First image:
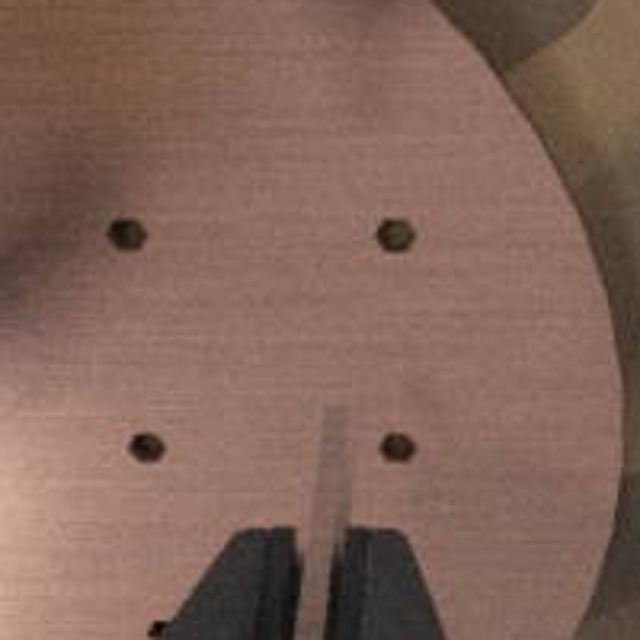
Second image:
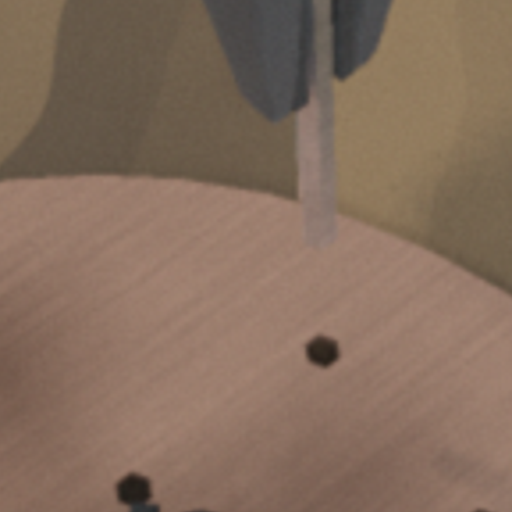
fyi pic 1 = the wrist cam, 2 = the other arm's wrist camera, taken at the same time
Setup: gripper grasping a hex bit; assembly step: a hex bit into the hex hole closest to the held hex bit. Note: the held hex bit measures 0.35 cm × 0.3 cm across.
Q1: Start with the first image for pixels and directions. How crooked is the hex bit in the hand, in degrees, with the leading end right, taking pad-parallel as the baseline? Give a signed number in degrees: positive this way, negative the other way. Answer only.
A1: 0
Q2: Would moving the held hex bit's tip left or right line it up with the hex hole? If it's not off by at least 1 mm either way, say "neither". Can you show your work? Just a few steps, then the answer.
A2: Leading end at (337, 420), hex hole at (395, 235)
Gap along the axis ≈ 28.8 mm
Pushed straight in, it lands at (353, 237)
Its miss has a component of 41.9 px left
Scale that way ≈ 10.63 px/mm
Offset = 41.9 / 10.63 = 3.9 mm
So: right
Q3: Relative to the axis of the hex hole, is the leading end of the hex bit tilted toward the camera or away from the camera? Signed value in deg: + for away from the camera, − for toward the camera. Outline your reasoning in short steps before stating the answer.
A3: If it were straight, the hex bit would be seen about 36° from end-on
It's seen about 26° from end-on
Its tail end leans 36 - 26 = 10° toward the camera, so its leading end points away from the camera
So: 10
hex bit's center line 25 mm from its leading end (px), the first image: (317, 592)
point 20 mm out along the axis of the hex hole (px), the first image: (390, 355)
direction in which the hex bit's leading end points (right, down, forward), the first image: [0.00, -0.30, 0.95]
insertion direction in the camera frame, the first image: [0.00, -0.46, 0.89]
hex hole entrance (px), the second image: (322, 351)
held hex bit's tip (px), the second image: (319, 236)
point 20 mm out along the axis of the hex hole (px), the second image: (340, 258)
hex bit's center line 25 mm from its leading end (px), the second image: (311, 46)
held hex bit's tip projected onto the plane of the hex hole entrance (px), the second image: (295, 373)
